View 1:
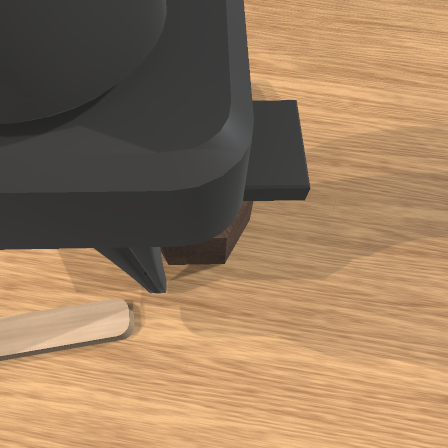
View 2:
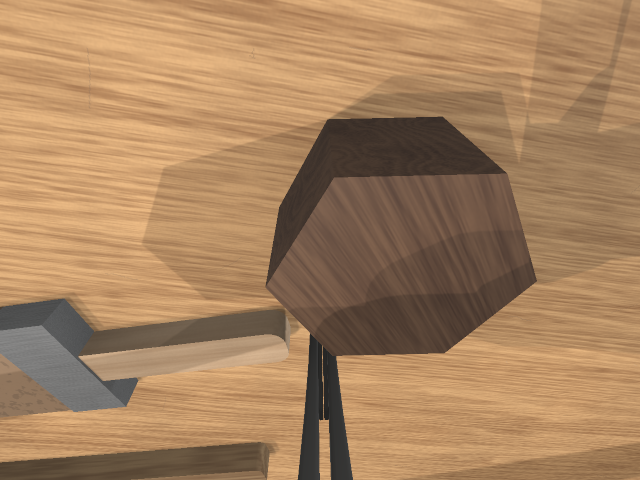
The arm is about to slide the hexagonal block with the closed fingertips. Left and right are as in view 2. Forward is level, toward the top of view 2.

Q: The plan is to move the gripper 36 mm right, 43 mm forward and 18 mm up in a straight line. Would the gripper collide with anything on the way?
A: Yes
